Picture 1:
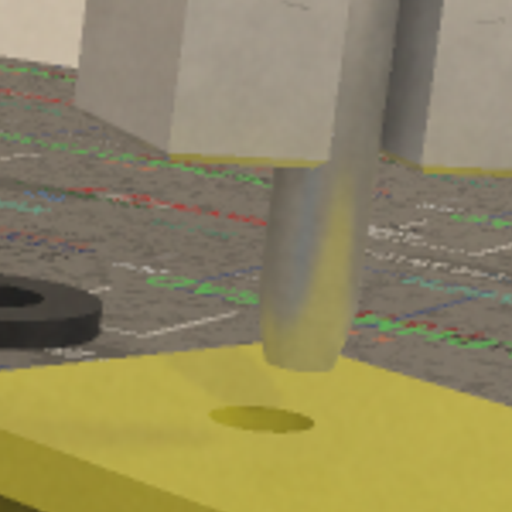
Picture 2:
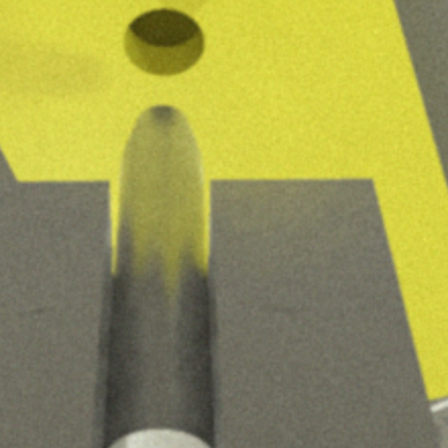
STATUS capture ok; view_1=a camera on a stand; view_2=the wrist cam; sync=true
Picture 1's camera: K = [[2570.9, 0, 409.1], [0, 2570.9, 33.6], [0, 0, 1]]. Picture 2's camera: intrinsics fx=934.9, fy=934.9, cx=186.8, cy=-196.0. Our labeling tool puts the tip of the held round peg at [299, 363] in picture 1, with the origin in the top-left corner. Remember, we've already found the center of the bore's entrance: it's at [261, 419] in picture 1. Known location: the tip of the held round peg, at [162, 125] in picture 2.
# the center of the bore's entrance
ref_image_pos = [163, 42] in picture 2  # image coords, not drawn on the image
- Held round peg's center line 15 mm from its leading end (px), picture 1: [322, 186]
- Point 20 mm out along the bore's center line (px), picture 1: [284, 188]
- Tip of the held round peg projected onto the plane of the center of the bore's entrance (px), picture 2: [163, 86]
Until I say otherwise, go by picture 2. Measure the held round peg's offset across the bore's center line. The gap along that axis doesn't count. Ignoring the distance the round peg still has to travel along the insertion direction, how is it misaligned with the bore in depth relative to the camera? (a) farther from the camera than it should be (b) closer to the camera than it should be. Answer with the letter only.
a
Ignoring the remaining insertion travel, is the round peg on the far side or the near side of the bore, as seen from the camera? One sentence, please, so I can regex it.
It is on the far side.
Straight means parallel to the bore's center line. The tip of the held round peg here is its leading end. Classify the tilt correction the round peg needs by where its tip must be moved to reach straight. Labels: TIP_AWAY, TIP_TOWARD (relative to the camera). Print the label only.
TIP_AWAY
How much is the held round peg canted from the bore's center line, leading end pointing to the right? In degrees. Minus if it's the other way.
-1
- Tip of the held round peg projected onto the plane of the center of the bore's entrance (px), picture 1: [291, 437]
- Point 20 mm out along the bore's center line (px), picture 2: [159, 178]
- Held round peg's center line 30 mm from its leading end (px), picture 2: [159, 406]
